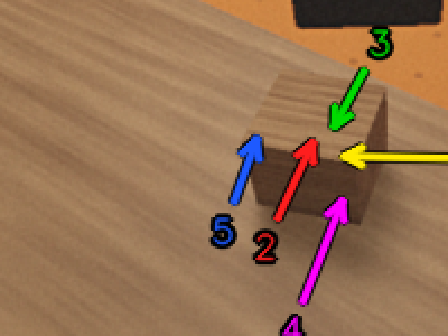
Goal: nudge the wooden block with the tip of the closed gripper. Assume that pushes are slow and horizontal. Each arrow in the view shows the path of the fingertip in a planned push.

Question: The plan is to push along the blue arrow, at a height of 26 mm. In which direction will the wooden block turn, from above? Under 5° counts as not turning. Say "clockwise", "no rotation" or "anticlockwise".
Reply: clockwise
